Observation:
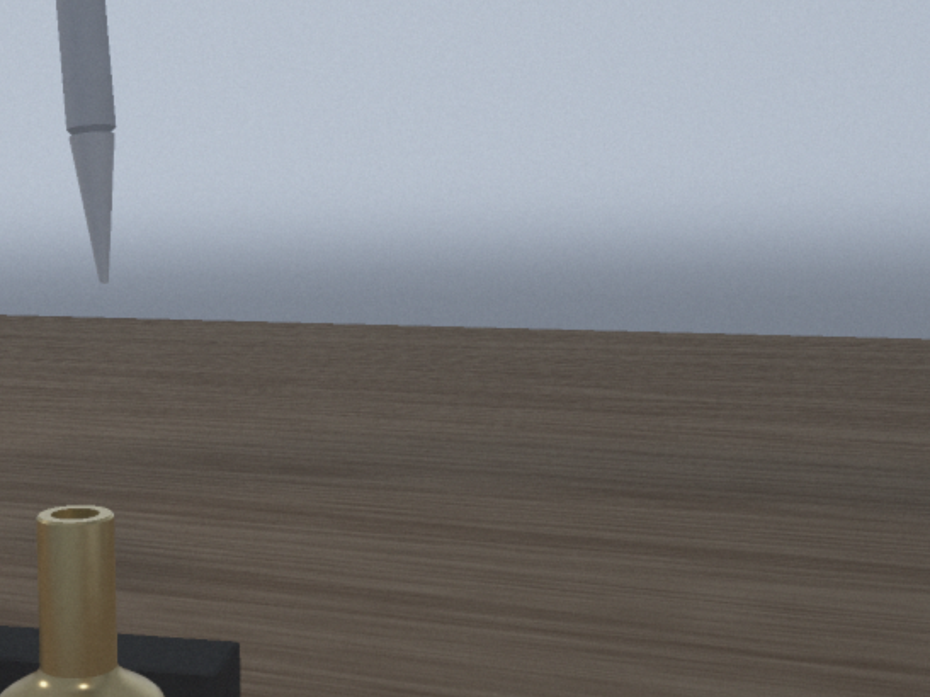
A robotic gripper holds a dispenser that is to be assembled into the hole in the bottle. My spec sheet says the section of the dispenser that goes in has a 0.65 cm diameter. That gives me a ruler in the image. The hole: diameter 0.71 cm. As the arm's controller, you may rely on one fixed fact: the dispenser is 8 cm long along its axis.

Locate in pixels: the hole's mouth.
(75, 513)

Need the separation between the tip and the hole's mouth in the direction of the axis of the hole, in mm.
33 mm

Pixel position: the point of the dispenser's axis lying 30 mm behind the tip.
(86, 70)

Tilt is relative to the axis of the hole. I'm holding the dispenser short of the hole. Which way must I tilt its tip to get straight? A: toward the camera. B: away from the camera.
B

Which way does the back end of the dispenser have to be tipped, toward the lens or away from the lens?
Toward the lens

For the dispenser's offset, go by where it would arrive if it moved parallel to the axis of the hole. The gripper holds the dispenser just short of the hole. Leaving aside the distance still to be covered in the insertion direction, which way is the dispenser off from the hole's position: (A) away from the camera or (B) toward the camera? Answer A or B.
B

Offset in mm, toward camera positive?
5 mm

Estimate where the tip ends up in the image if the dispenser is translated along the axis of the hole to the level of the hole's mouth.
(109, 520)

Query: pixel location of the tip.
(104, 282)

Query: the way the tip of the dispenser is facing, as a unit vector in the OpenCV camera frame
[0.09, 0.99, -0.11]

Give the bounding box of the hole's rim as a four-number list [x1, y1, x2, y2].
[50, 508, 99, 519]

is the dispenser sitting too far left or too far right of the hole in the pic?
too far right

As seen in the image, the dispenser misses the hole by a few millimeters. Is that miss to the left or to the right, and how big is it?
To the right, 5 mm
